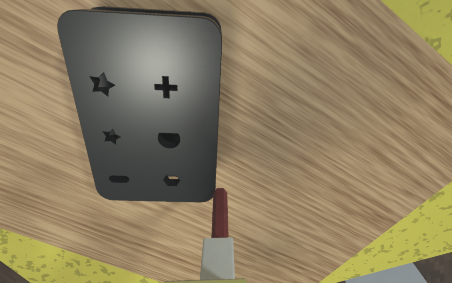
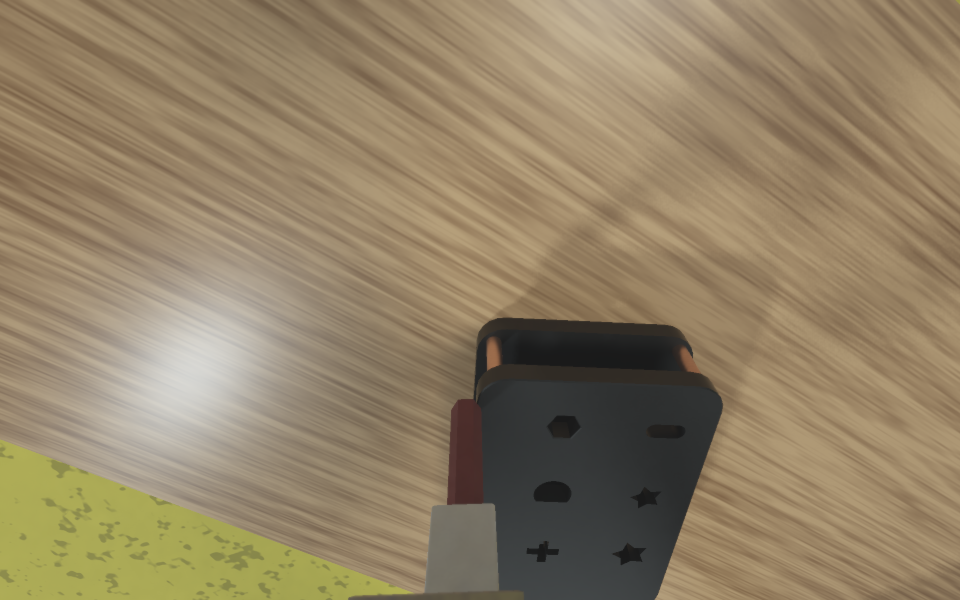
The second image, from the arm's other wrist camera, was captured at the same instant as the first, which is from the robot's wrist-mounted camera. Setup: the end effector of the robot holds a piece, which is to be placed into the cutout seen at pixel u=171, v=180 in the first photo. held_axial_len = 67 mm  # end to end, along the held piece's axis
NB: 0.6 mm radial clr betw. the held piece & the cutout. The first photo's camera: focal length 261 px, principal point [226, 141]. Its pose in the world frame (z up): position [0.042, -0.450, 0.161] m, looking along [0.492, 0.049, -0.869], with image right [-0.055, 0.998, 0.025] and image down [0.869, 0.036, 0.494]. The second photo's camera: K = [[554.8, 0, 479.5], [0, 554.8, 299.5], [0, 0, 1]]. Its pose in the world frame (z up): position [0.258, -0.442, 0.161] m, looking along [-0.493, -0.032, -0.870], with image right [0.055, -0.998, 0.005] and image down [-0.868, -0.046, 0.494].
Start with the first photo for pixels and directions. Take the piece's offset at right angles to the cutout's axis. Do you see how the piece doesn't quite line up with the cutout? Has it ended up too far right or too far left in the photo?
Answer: It's ended up too far right.

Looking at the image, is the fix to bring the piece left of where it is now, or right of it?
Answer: The fix is to bring it left.

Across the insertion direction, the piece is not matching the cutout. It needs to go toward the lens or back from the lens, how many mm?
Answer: Toward the lens, 4.4 mm.

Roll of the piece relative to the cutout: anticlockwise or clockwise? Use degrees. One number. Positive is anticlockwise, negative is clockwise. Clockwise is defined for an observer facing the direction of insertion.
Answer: 5

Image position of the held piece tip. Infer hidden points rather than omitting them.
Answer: [220, 192]

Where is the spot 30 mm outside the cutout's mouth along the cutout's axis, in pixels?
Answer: [162, 217]

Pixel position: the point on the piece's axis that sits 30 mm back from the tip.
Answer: [220, 231]

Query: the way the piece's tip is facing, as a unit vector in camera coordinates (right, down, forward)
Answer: [-0.01, -0.49, 0.87]

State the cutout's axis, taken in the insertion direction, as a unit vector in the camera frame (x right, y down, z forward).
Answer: [-0.02, -0.49, 0.87]

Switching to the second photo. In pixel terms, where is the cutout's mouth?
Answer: [564, 427]

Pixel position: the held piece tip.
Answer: [466, 408]

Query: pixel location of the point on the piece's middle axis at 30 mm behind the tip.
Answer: [465, 490]

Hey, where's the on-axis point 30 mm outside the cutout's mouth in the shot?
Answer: [580, 509]

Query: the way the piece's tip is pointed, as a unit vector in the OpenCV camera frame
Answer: [-0.01, -0.49, 0.87]

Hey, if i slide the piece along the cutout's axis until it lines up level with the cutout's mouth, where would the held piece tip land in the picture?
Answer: [466, 405]

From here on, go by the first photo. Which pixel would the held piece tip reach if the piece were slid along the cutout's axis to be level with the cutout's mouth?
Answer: [220, 191]

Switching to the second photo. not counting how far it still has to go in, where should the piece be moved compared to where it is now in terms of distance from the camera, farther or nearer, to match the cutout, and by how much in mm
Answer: farther, 11.7 mm

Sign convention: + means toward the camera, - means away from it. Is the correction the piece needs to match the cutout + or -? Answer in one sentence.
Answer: The correction is -.
